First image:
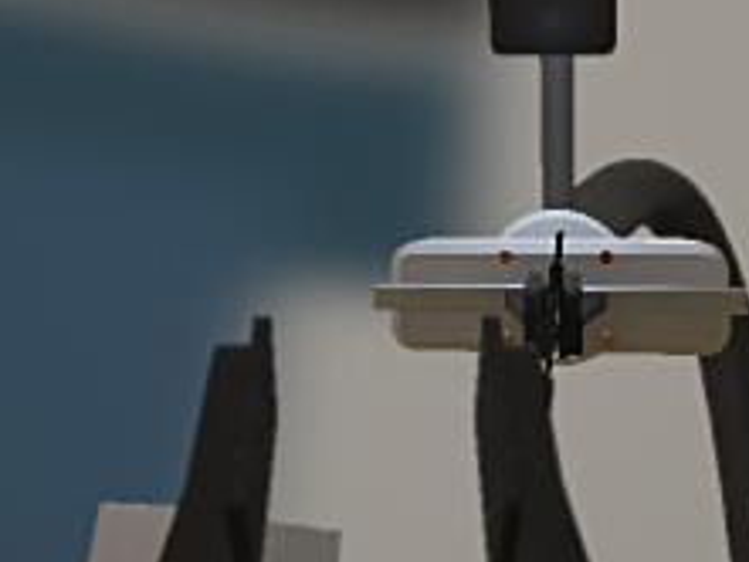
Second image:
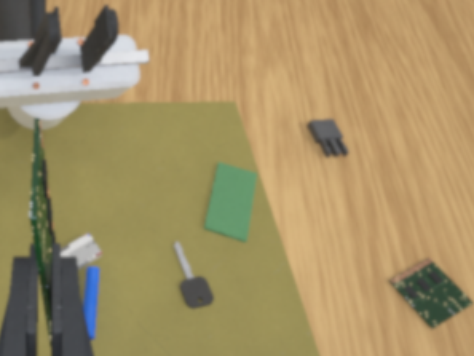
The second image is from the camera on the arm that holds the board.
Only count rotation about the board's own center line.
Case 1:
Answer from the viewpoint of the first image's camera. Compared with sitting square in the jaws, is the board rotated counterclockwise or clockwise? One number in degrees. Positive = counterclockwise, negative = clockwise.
-6
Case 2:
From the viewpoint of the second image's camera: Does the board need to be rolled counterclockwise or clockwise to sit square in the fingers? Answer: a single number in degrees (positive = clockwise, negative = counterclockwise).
+6
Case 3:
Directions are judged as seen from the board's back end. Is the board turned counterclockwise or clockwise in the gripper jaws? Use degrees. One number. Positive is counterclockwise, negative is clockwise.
+6
